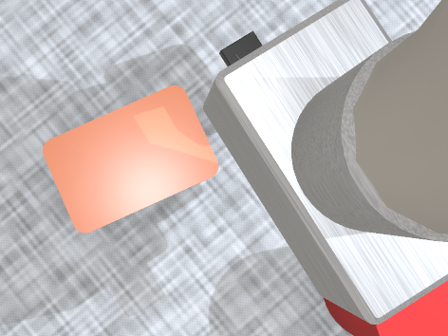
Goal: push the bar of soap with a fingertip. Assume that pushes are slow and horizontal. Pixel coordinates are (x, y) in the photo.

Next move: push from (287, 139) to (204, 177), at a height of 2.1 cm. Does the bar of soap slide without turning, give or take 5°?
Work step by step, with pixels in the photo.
In the photo, it goes mostly left.
The center of mass is at (131, 160).
The push's line passes below the center of mass.
Pushing left, below the center of mass, turns it clockwise.
Answer: No.
